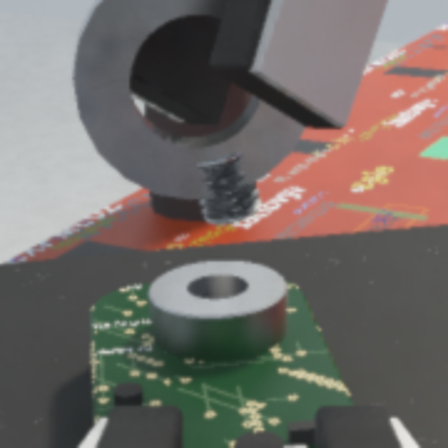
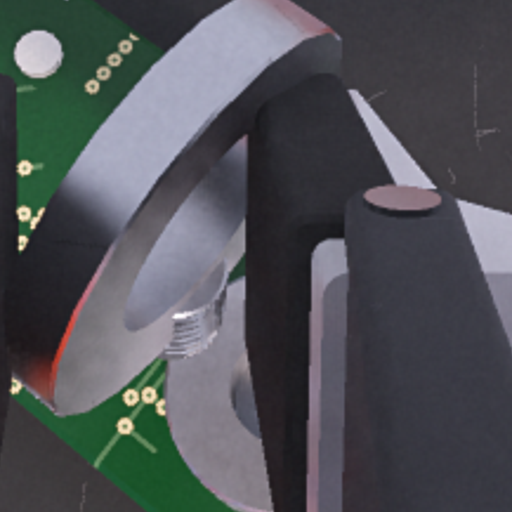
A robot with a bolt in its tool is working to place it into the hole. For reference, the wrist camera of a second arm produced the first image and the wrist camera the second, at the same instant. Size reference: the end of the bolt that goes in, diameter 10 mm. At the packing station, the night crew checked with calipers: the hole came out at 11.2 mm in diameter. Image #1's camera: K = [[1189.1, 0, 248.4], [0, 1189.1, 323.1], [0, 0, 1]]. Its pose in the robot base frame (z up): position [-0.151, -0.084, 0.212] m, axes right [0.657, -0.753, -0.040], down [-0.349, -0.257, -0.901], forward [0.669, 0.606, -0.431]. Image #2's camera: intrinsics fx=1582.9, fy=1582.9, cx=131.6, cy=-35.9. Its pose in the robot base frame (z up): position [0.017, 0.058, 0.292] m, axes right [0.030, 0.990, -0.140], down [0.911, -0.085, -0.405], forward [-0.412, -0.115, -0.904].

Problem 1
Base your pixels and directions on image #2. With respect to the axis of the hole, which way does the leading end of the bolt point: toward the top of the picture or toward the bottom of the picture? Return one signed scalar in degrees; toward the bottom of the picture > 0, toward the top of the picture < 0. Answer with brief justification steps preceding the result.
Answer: Leading end at (171, 311)
30 mm back along its center line: (179, 169)
If it were straight, that would be at (125, 231)
The difference has a component of 62.7 px toward the top of the picture
At about 12.48 px/mm, that's 62.7 / 12.48 = 5.0 mm
Its top leans asin(5.0 / 30) = 10° that way, so its leading end points toward the bottom of the picture
=> 10

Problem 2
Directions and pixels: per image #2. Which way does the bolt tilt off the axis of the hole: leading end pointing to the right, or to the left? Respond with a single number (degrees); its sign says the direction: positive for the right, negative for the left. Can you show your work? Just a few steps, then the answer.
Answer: Leading end at (171, 311)
30 mm back along its center line: (179, 169)
If it were straight, that would be at (125, 231)
The difference has a component of 52.7 px to the right
At about 12.72 px/mm, that's 52.7 / 12.72 = 4.1 mm
Its top leans asin(4.1 / 30) = 8° that way, so its leading end points to the left
=> -8

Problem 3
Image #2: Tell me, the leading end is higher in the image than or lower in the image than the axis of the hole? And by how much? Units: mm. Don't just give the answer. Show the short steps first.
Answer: Leading end at (171, 311), hole at (284, 389)
Gap along the axis ≈ 17.6 mm
Pushed straight in, it lands at (191, 346)
Its miss has a component of 45.0 px toward the top of the picture
Scale that way ≈ 9.83 px/mm
Offset = 45.0 / 9.83 = 4.6 mm
=> Higher, 4.6 mm

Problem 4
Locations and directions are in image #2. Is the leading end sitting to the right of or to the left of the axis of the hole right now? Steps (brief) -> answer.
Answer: Leading end at (171, 311), hole at (284, 389)
Gap along the axis ≈ 17.6 mm
Pushed straight in, it lands at (191, 346)
Its miss has a component of 91.8 px to the left
Scale that way ≈ 9.65 px/mm
Offset = 91.8 / 9.65 = 9.5 mm
=> Left
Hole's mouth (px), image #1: (217, 286)
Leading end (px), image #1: (234, 212)
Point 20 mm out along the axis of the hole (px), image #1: (211, 180)
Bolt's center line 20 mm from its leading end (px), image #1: (201, 99)
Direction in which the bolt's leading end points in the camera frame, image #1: [0.25, 0.86, 0.44]
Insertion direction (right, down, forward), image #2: [0.14, 0.40, 0.90]
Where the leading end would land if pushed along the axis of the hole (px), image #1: (238, 308)
